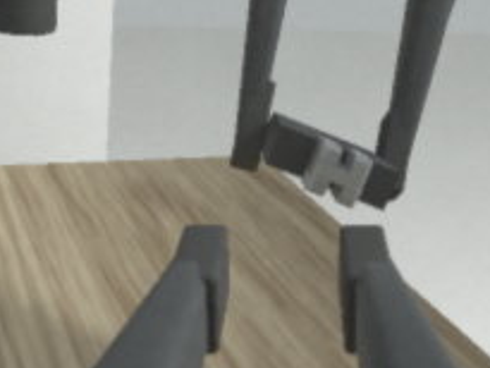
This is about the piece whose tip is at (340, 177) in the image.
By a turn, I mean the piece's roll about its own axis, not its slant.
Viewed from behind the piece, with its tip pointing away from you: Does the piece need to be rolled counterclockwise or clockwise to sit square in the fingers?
Clockwise

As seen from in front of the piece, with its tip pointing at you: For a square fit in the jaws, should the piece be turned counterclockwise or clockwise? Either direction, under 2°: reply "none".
Counterclockwise
